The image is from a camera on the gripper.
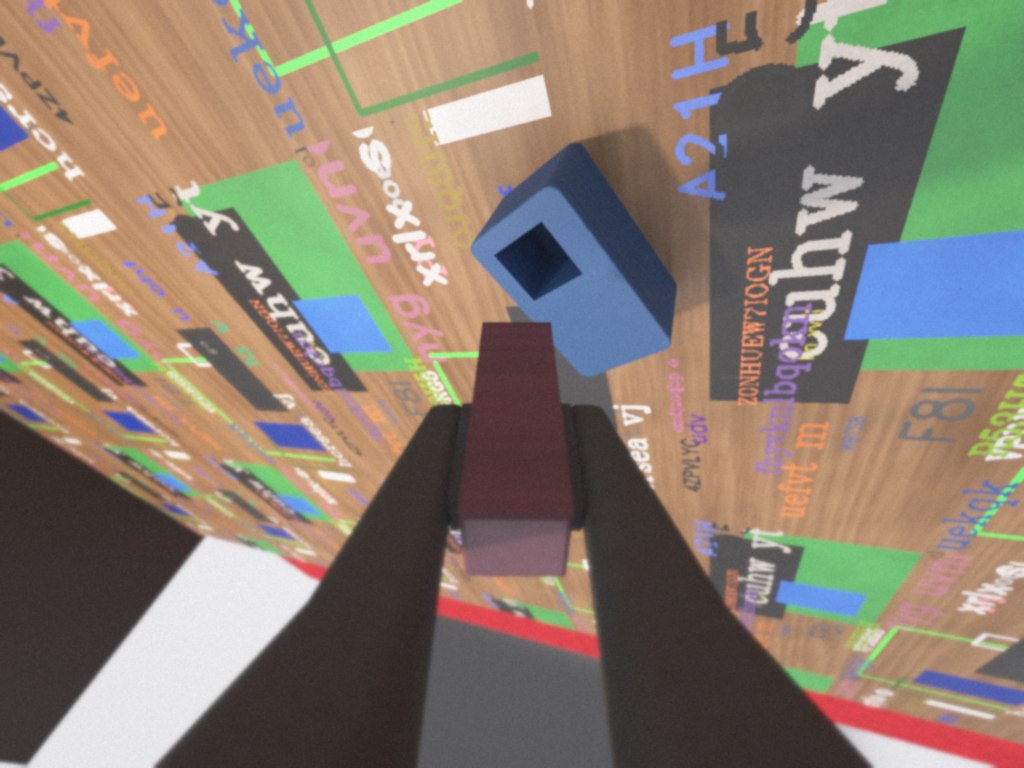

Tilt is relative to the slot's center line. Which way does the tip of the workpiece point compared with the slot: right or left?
Left

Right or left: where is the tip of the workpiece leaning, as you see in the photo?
left

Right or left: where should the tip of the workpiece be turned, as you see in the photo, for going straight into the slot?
right

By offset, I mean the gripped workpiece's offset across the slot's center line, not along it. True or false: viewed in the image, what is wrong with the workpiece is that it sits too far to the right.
True

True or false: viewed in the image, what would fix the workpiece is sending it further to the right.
False

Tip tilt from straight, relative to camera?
16.8° away from the camera.

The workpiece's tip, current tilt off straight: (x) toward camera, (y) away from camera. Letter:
y

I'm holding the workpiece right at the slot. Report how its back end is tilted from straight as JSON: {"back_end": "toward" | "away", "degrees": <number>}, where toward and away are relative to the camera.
{"back_end": "toward", "degrees": 16.8}
